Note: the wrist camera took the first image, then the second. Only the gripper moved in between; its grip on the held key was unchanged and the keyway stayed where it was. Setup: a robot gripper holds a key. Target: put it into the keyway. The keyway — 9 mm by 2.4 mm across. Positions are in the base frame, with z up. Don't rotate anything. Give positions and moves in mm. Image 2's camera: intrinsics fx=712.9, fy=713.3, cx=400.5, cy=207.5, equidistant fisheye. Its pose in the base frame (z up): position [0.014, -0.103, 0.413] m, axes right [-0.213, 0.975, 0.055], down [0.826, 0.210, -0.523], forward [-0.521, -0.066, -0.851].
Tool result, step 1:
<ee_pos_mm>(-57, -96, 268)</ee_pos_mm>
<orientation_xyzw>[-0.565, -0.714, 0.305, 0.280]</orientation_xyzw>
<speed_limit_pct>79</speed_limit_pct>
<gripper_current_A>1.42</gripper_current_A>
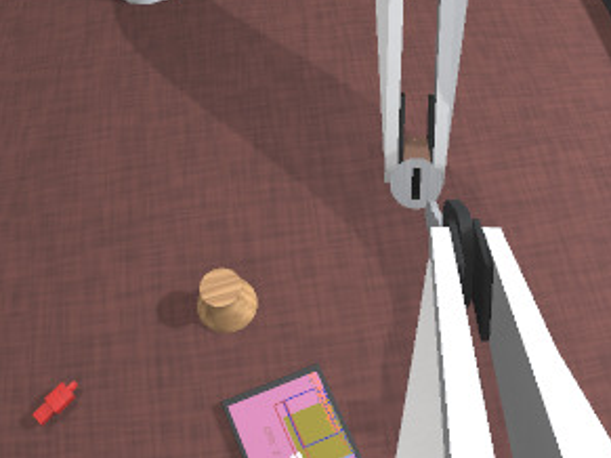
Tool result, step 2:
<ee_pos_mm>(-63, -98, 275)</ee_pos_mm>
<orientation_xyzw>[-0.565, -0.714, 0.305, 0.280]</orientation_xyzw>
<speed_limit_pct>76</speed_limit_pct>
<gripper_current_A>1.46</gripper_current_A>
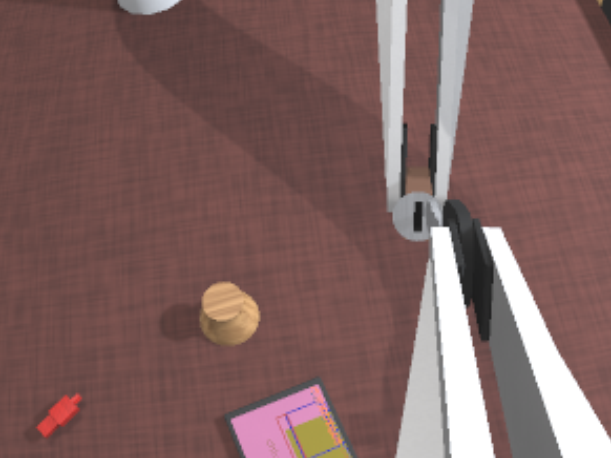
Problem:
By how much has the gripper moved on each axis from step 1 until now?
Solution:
(-6, -2, 7)
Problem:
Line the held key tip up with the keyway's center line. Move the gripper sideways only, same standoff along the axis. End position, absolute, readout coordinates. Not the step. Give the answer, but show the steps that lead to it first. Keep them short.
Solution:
Now at (-63, -98, 275)
Move by (2, -3, -2)
x: -63 + 2 = -61
y: -98 - 3 = -101
z: 275 - 2 = 273
Answer: (-61, -101, 273)
